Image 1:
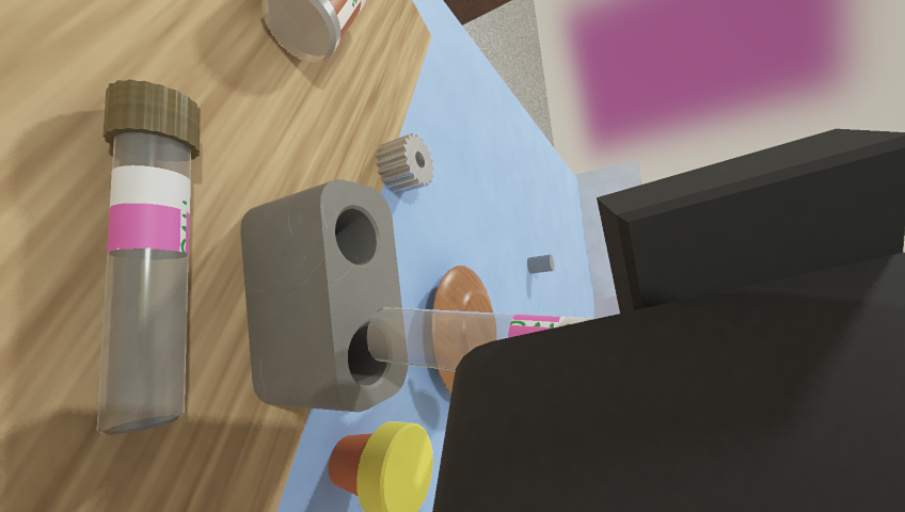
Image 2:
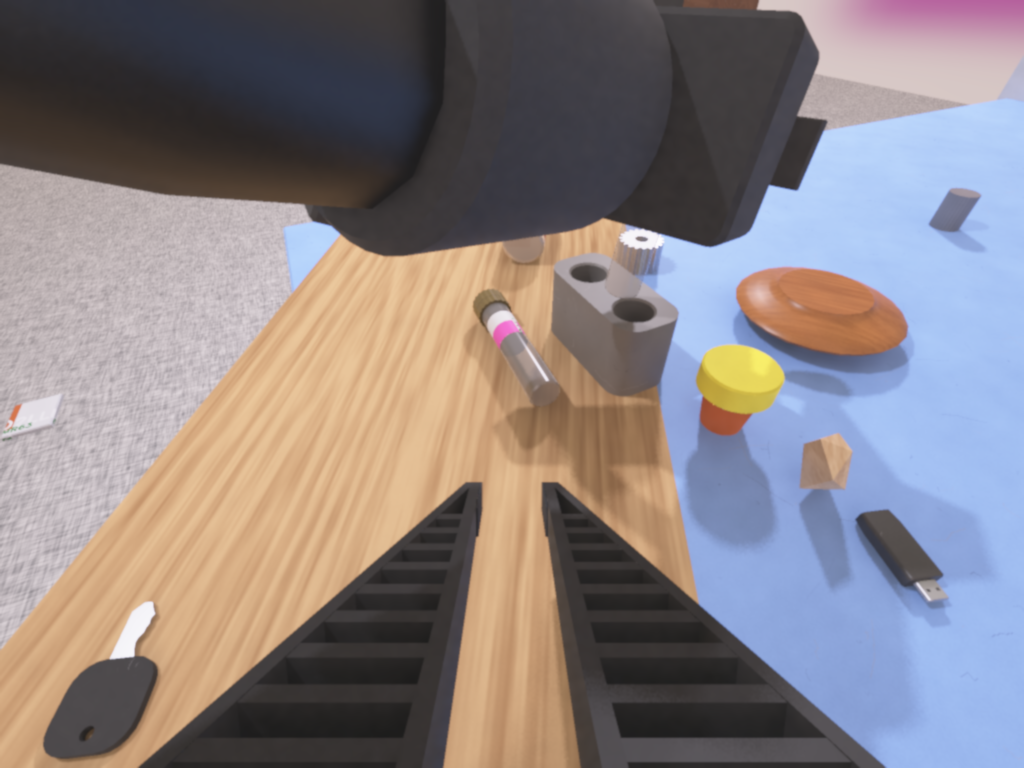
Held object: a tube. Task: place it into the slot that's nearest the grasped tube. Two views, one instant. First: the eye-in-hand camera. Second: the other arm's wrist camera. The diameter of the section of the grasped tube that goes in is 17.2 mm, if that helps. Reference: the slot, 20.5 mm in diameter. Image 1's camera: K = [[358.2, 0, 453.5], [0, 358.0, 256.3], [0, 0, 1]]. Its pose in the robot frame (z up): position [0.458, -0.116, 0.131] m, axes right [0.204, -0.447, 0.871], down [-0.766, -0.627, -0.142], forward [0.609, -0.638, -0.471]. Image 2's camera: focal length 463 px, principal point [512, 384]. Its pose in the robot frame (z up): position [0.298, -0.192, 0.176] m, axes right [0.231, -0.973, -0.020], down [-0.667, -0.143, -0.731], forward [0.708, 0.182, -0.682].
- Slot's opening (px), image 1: [371, 354]
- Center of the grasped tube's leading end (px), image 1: [381, 333]
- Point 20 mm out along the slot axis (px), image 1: [419, 353]
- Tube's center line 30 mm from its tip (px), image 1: [466, 341]
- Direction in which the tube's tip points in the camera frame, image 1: [-0.91, 0.01, 0.42]
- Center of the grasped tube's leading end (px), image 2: [621, 289]
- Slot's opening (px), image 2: [634, 309]
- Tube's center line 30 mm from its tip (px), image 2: [639, 234]
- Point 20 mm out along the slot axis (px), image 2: [640, 274]
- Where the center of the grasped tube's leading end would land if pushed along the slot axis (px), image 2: [618, 304]
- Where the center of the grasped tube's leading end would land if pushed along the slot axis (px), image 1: [361, 334]
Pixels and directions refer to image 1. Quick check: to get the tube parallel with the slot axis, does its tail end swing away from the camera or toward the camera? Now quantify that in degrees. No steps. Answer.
Toward, 5°
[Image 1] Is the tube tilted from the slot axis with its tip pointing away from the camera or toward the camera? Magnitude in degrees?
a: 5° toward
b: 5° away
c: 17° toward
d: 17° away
a
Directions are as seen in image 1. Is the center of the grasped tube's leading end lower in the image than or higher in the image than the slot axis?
Higher
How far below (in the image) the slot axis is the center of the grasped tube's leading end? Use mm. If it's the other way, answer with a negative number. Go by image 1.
-6.8
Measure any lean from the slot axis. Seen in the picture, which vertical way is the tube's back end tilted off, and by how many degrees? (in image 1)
Down, 6°
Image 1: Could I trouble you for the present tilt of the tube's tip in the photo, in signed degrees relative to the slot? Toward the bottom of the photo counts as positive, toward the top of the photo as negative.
-6°
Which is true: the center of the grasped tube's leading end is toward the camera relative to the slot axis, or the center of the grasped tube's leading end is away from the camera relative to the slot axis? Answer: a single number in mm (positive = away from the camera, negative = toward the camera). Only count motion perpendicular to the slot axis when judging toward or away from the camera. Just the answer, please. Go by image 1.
-5.2
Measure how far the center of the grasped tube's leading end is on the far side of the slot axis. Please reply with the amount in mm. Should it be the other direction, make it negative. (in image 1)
-5.2
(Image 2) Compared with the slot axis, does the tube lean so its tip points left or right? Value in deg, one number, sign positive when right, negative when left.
-8
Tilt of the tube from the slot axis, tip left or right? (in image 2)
Left
